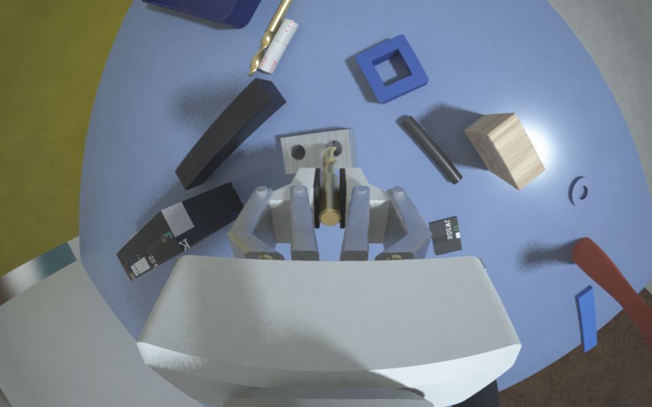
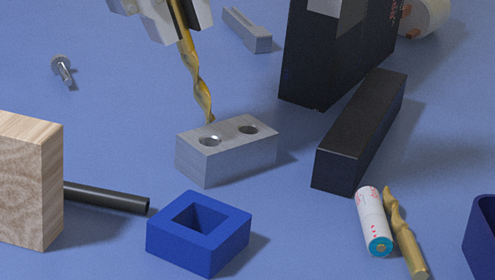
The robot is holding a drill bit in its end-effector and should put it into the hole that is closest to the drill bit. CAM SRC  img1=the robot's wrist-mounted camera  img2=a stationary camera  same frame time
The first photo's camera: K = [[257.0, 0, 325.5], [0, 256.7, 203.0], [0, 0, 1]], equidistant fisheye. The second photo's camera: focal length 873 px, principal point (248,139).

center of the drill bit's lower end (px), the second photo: (210,121)
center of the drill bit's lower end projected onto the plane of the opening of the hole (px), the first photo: (335,148)
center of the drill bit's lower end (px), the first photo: (329,150)
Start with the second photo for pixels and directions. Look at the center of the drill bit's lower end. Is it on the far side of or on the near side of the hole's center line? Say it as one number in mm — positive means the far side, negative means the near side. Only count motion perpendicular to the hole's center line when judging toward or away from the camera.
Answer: -0.9
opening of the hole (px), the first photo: (333,148)
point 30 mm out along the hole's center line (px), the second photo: (214,94)
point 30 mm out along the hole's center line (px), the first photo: (320,153)
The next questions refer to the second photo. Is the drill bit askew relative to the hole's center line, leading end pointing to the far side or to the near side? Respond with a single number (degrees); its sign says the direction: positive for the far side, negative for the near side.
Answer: -4
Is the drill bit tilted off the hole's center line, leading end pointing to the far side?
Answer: no
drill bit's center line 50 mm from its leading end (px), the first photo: (329,184)
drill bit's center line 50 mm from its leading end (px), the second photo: (184,41)
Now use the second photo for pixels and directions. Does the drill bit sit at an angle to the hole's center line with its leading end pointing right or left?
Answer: right
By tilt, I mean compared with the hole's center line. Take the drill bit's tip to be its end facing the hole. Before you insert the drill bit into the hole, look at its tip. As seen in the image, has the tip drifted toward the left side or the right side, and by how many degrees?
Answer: The right side, 22 degrees
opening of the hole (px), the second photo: (210,140)
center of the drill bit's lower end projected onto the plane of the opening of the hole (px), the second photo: (208,141)
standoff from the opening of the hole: 13.5 mm
